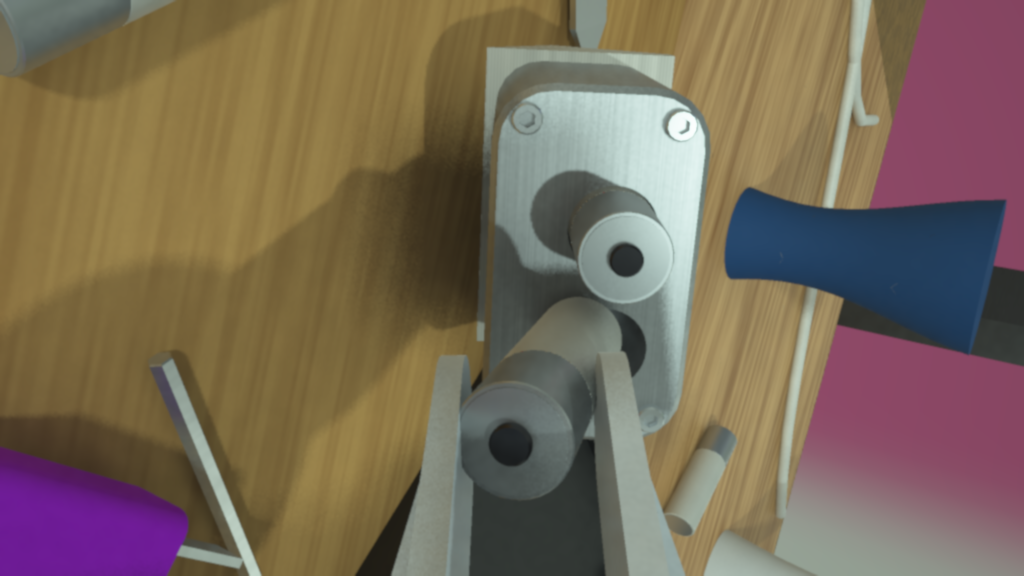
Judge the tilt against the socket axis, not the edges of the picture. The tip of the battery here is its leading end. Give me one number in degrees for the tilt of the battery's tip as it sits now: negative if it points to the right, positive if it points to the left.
-11°
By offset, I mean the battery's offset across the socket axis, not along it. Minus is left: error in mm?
-3.4 mm
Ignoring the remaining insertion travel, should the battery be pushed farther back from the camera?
Yes.
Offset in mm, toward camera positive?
3.9 mm
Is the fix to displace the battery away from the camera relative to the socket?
Yes
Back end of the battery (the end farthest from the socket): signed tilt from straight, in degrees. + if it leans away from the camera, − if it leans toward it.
-11°
